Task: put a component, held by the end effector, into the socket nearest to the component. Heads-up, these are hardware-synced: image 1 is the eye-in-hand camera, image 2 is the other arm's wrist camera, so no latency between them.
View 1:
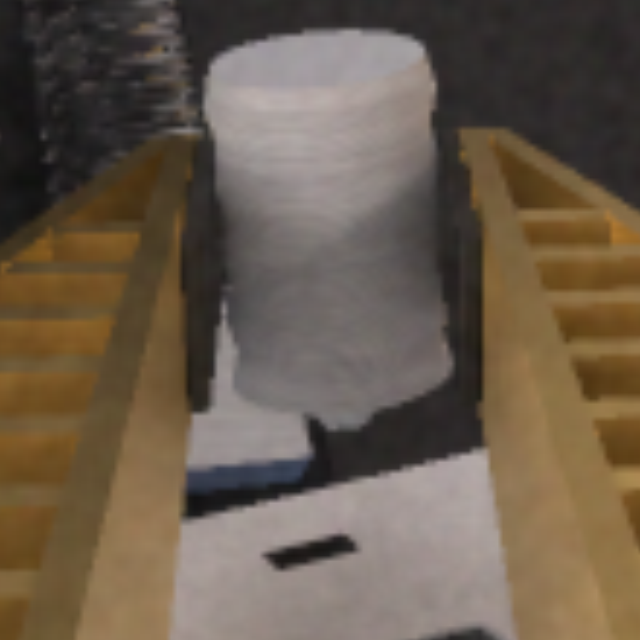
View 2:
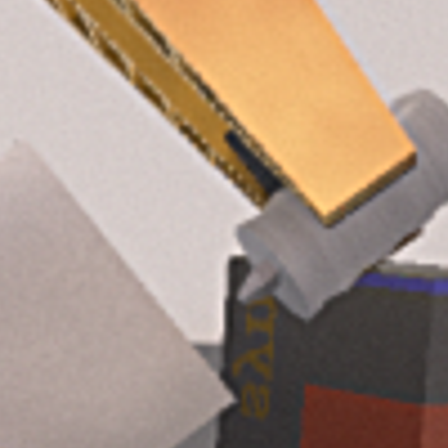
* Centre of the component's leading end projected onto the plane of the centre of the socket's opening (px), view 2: [185, 342]
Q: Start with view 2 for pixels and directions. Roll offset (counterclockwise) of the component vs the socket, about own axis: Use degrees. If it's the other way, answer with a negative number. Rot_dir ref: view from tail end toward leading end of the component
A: -22
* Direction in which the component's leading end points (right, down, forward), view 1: [0.07, 0.94, 0.33]
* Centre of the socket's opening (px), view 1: [311, 551]
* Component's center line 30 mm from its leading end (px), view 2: [426, 148]
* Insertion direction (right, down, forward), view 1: [-0.02, 0.96, 0.29]
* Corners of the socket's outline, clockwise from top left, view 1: [262, 553], [342, 533], [359, 549], [279, 570]
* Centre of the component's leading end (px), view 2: [241, 298]
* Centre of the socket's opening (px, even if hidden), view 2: [161, 314]
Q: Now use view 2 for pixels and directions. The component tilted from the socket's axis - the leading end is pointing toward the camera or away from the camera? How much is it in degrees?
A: Toward, 6°
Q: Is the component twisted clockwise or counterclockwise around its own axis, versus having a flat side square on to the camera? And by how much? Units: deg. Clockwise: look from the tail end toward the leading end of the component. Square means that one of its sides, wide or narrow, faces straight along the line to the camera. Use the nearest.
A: Can't tell exactly from this view: somewhere between 44° clockwise and 6° clockwise. I'd look again from closer, or from another side.
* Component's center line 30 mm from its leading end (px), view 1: [319, 96]
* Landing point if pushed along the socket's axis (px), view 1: [345, 516]
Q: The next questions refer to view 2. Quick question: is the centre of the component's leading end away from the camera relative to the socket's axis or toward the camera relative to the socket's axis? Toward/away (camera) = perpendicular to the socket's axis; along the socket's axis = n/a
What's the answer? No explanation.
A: Toward
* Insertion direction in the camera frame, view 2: [-0.77, 0.62, 0.11]
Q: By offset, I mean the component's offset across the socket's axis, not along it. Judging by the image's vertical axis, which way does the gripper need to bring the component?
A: Up
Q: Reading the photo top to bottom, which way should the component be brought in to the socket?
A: Toward the top
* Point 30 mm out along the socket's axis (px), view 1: [314, 221]
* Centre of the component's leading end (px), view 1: [346, 425]
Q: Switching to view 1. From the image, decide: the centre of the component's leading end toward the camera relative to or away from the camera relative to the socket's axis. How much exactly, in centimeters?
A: Away, 0.62 cm
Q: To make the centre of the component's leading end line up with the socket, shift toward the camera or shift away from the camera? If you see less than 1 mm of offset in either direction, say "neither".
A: Toward
